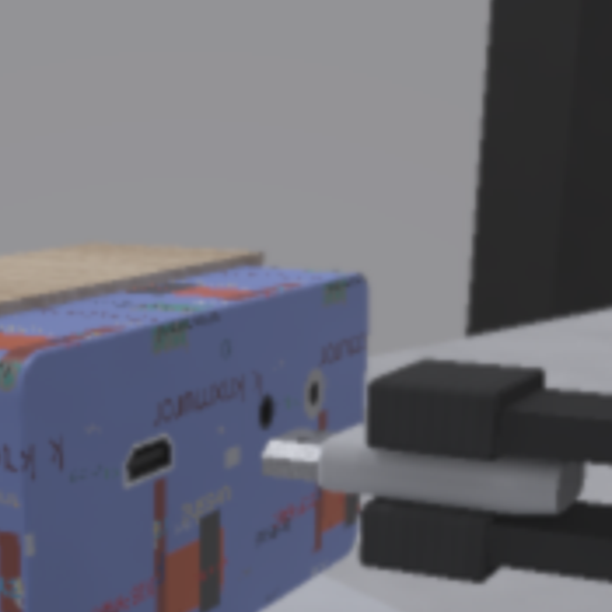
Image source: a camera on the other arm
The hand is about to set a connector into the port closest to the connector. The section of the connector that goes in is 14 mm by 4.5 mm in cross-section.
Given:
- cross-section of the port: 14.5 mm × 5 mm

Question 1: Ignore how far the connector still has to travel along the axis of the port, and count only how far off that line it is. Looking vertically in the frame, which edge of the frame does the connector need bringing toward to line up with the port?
The bottom edge

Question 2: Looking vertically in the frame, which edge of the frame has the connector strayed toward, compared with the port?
The top edge

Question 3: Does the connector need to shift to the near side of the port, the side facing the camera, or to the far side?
far
